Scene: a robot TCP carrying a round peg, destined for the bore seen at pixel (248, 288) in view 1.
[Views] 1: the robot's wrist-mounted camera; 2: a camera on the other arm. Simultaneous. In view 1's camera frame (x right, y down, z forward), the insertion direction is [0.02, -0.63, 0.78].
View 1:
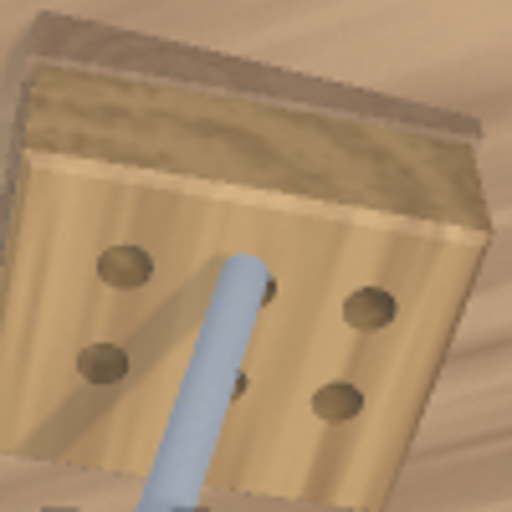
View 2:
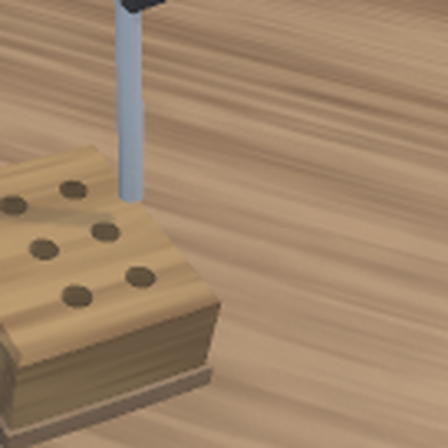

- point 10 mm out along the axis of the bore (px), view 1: (251, 348)
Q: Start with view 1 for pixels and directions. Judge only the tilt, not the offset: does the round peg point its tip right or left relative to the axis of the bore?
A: right
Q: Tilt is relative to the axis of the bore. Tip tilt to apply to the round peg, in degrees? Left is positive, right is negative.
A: +13°
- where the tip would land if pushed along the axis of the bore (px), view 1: (244, 240)
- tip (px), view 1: (245, 273)
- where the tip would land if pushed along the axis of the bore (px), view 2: (127, 218)
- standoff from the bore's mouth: 6 mm
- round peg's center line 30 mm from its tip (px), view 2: (128, 52)
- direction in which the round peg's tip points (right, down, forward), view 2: [0.03, 0.93, 0.36]
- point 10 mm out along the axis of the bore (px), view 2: (112, 192)
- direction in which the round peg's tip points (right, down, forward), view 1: [0.24, -0.61, 0.75]
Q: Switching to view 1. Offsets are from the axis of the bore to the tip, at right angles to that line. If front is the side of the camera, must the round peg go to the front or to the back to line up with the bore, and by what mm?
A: To the back, 6 mm.
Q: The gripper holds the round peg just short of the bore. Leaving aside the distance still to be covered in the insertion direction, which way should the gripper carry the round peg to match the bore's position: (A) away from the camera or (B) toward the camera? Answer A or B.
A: A
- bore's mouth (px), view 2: (105, 232)
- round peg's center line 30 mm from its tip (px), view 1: (177, 473)
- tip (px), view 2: (131, 196)
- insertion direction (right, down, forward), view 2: [-0.11, 0.86, 0.50]
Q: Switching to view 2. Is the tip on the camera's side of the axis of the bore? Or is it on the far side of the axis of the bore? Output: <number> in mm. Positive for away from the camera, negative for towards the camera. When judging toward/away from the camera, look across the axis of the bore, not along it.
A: 5
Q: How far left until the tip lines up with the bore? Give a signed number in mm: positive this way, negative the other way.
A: 4
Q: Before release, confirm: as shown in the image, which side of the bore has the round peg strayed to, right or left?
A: Right
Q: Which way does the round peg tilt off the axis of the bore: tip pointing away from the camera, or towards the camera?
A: towards
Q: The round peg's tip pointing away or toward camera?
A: toward
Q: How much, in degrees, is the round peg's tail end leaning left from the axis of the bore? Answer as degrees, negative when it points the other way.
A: 9
